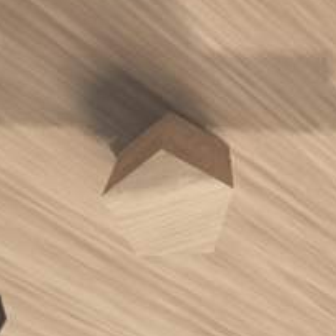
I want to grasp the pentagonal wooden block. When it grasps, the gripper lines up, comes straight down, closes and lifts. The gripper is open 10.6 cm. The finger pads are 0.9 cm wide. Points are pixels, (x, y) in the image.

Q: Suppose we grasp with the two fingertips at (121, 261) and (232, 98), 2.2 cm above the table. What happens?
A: It's held firmly, and lifts cleanly.
